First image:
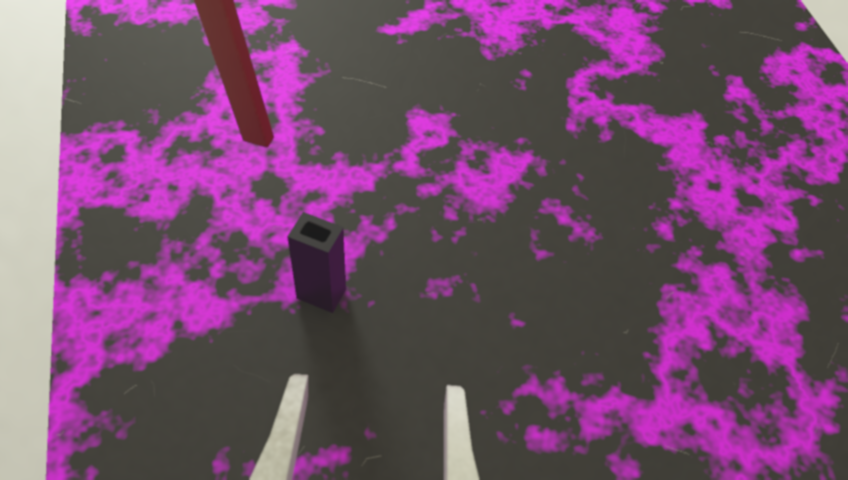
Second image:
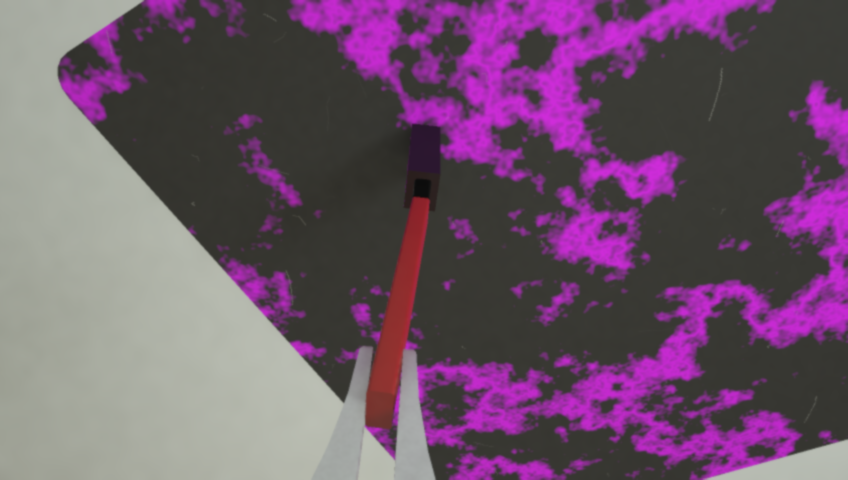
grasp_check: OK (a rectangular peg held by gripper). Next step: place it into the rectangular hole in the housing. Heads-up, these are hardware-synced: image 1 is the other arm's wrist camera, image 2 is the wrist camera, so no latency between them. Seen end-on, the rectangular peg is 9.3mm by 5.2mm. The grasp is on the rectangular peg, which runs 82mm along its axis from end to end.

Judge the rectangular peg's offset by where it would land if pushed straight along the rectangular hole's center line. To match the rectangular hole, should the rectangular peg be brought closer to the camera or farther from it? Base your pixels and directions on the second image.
Farther

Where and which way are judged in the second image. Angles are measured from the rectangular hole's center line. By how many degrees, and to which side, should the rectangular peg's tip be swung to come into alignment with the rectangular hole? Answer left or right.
4 degrees, left

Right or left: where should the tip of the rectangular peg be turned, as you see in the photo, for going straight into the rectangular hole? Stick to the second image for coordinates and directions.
left

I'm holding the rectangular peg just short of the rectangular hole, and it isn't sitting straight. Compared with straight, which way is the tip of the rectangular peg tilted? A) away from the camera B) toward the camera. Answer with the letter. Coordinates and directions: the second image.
A
